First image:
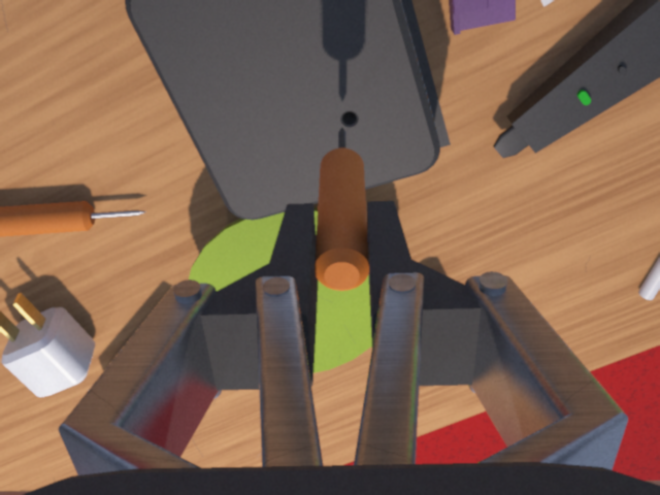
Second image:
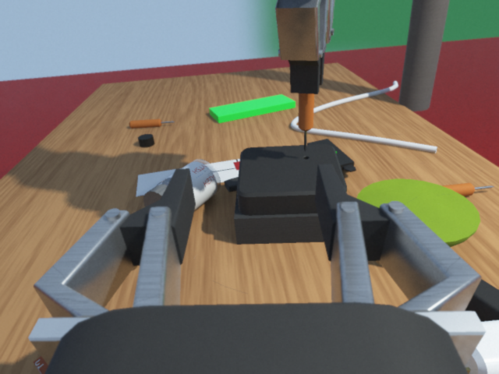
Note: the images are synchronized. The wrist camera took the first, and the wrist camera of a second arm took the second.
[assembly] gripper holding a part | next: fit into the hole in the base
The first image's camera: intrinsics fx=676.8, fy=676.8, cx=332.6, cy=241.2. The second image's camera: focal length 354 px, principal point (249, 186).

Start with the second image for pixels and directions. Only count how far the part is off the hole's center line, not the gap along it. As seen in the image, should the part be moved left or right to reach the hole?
Right
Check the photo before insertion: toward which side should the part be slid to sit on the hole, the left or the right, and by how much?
The right, 0.9 mm
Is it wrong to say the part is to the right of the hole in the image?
Yes
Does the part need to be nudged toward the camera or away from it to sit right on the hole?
Away from it
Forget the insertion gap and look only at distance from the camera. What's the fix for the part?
Move it away from the camera.
